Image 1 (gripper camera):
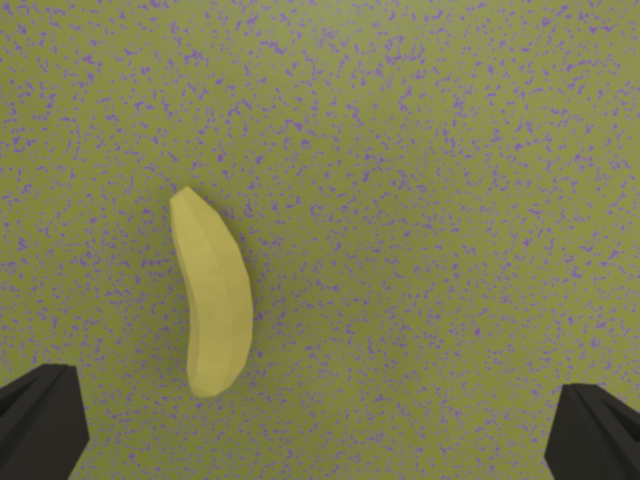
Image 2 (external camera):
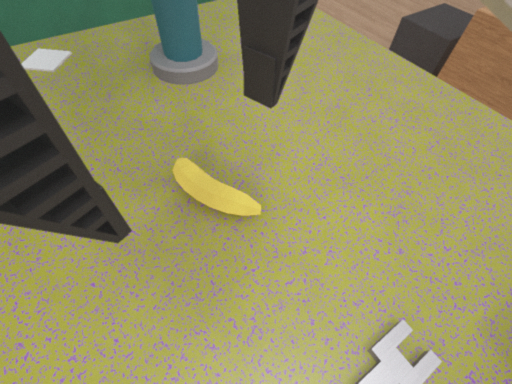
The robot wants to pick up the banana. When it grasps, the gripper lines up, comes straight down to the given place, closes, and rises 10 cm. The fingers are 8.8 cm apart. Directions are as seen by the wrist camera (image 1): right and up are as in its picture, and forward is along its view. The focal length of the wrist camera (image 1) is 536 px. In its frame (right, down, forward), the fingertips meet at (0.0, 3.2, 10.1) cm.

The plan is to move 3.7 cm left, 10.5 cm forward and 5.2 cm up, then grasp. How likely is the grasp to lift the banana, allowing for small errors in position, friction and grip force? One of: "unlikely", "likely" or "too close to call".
unlikely

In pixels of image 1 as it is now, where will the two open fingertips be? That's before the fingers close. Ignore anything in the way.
(107, 184) and (336, 192)

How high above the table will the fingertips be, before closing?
1.1 cm

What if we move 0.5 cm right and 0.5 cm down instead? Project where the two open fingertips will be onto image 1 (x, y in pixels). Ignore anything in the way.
(112, 428) and (580, 446)
